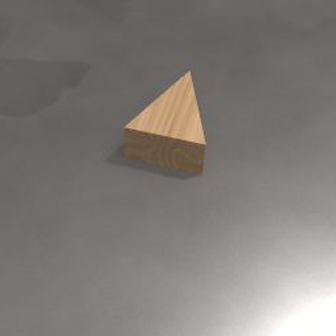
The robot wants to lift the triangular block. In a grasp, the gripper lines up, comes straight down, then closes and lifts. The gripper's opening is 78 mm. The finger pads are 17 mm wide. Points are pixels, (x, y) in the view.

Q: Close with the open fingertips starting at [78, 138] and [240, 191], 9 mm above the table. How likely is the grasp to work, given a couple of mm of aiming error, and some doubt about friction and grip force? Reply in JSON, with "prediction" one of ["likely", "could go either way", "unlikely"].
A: {"prediction": "could go either way"}
